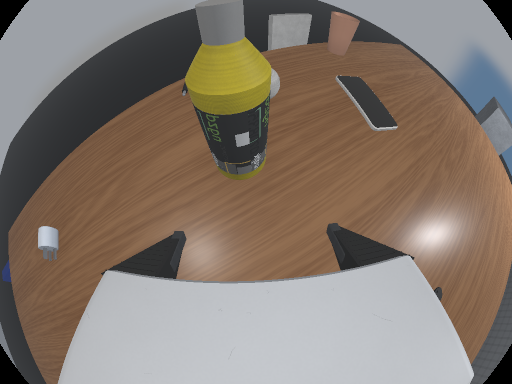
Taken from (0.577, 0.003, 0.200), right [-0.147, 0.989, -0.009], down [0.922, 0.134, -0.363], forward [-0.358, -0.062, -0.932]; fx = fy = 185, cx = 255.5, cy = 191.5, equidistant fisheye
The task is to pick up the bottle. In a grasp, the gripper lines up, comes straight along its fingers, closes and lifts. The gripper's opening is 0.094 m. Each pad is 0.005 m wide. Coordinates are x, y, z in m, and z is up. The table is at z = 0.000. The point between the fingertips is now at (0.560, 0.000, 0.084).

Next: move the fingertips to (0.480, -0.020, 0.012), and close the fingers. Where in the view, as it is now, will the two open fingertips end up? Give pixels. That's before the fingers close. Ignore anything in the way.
(210, 173) and (290, 169)

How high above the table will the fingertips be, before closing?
0.012 m

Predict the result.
A finger catches its edge, and pushes it aside.

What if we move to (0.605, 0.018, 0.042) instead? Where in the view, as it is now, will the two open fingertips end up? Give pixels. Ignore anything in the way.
(214, 296) and (324, 288)
